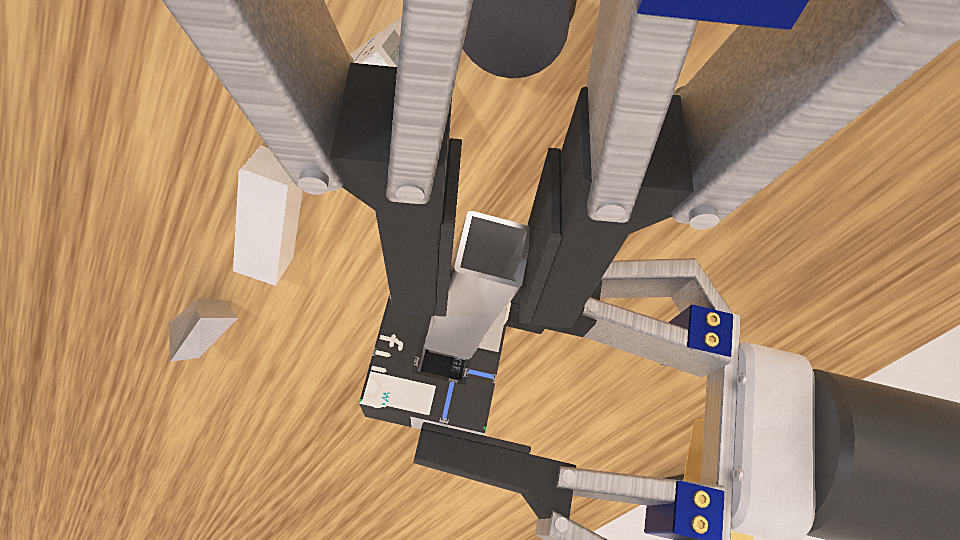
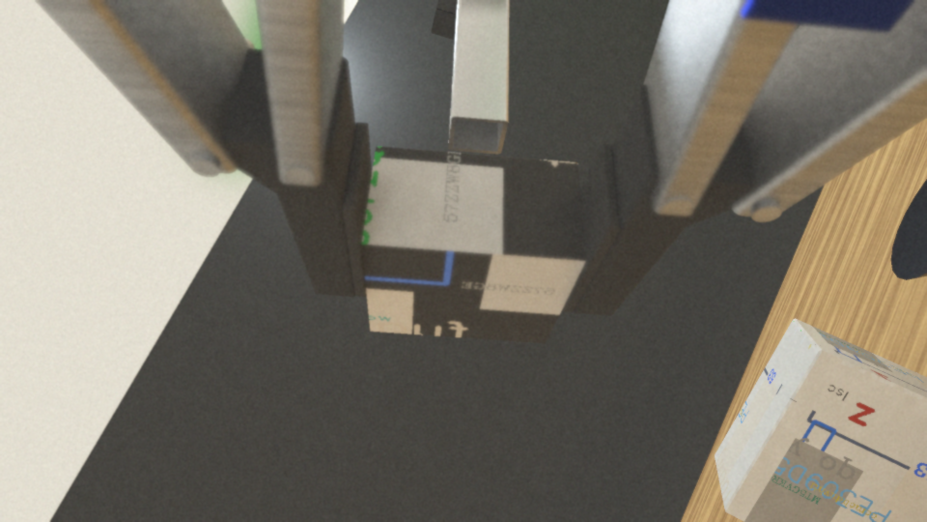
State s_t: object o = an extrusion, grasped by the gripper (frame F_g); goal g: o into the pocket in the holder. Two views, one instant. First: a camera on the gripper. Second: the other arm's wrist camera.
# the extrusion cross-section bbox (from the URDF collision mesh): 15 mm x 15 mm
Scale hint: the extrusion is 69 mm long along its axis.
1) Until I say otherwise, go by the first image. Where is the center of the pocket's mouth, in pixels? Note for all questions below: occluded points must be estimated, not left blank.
(444, 352)
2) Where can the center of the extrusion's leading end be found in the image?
(452, 331)
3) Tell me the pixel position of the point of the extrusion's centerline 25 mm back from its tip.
(464, 308)
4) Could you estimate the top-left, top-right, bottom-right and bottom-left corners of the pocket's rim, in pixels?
(427, 326), (471, 336), (461, 379), (417, 369)
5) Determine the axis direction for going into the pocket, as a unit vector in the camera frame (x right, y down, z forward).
[-0.08, 0.39, 0.92]
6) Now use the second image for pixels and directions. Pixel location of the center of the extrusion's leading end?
(477, 136)
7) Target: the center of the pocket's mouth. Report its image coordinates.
(468, 200)
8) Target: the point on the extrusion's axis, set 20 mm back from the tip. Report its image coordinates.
(479, 79)
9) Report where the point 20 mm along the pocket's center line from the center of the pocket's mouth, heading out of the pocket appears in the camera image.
(470, 141)
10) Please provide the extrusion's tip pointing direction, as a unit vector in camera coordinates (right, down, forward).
[-0.04, 0.89, -0.45]
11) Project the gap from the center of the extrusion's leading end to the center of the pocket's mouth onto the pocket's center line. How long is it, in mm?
20.7 mm
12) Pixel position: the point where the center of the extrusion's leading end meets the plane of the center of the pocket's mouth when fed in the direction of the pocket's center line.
(475, 197)
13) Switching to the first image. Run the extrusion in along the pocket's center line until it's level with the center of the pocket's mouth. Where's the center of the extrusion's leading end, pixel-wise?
(449, 349)
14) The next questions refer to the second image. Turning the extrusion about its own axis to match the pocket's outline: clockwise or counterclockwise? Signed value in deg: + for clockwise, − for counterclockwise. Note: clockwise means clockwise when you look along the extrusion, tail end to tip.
+0.1
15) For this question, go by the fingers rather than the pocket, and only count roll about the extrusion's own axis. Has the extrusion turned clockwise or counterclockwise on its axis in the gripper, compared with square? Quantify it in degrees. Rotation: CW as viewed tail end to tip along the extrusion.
Clockwise, 8.1°
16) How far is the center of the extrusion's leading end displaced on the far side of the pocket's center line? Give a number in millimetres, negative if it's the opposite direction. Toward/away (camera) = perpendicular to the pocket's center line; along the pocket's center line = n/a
-1.4
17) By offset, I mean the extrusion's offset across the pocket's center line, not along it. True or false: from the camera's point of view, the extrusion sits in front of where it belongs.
True
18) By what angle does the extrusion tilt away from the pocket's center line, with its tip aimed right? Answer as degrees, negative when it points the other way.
0.0
